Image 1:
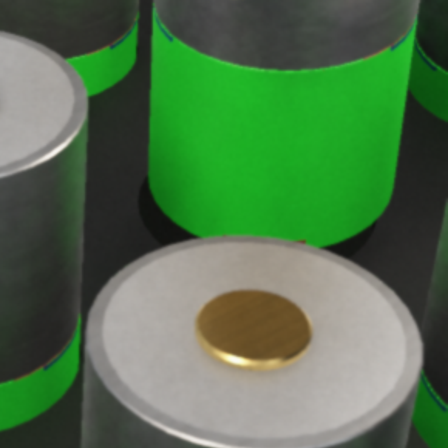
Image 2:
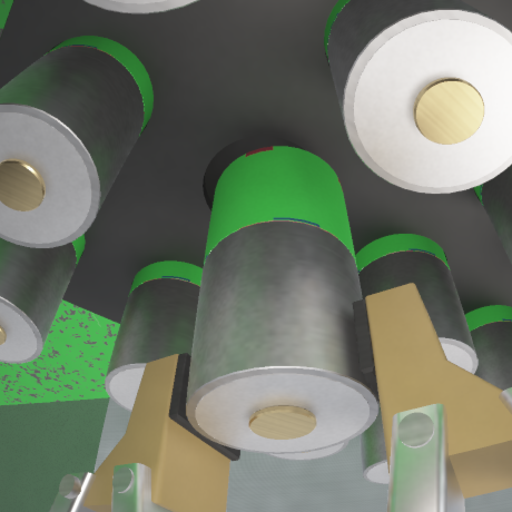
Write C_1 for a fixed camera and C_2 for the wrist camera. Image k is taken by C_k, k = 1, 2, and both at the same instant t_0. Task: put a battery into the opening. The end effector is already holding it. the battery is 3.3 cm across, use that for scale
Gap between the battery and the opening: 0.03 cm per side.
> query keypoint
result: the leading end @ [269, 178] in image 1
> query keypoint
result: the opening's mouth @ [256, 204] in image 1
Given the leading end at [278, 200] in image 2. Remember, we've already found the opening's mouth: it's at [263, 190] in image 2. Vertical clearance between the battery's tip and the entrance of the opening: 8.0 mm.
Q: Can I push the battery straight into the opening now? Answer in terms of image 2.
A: No. Shift the battery 4.2 mm left and 2.2 mm away from the camera. Then slide it straight in.

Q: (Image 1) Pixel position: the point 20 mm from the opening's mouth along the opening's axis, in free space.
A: [269, 86]

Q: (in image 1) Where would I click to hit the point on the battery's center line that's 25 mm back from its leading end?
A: [282, 24]

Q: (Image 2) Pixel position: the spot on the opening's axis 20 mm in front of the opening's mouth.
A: [260, 235]

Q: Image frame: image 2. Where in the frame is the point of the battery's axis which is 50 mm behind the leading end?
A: [281, 365]

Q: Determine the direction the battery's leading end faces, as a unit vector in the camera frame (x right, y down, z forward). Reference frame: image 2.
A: [-0.03, -0.80, 0.60]

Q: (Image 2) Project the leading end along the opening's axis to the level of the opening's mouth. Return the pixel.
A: [279, 184]

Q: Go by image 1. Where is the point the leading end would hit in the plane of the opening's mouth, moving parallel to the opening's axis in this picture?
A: [263, 224]

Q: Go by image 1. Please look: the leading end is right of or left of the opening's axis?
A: Right

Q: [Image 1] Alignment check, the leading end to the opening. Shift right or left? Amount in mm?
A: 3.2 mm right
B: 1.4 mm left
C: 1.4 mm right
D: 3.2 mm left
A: B
